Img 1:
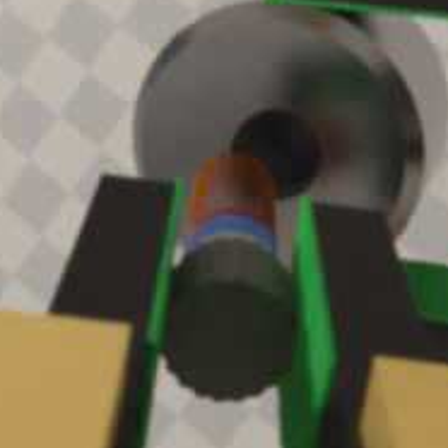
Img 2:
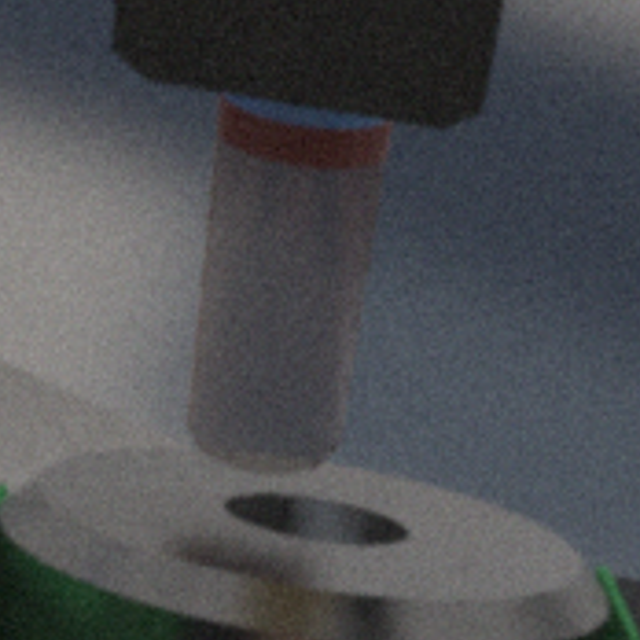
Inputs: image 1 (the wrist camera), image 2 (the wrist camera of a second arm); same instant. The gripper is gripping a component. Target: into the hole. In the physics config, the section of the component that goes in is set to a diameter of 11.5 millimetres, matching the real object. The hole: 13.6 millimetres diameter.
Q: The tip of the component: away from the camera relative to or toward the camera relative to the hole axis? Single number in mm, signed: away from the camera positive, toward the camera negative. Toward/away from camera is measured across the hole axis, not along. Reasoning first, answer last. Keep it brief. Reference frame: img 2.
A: Img 2: leading end at (262, 439), hole at (316, 518)
Img 1: leading end at (233, 188), hole at (276, 154)
Let g be the gap along the axis, d the offset away from img 2's camera, and s the offset to the right in img 2
s ≈ -4.8 mm
In img 2 it looks 5.1 mm out along the axis: 0.97 g + 0.23 d = 5.1
In img 1 it looks -0.7 mm across the axis (down is positive): -0.8 d - 0.6 s = -0.7
Solving: g = 4.2 mm, d = 4.5 mm
Answer: 4.5
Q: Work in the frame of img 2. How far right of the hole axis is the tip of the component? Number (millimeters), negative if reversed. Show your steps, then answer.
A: Leading end at (262, 439), hole at (316, 518)
Gap along the axis ≈ 4.2 mm
Pushed straight in, it lands at (254, 494)
Its miss has a component of 65.4 px left
Scale that way ≈ 13.59 px/mm
Offset = 65.4 / 13.59 = 4.8 mm
Answer: -4.8
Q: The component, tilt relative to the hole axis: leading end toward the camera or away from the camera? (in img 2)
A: Away
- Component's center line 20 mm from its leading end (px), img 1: (231, 241)
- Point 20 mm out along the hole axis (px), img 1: (234, 194)
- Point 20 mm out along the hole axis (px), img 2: (361, 240)
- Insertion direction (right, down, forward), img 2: [-0.16, 0.96, 0.25]
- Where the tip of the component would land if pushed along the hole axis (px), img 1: (242, 180)
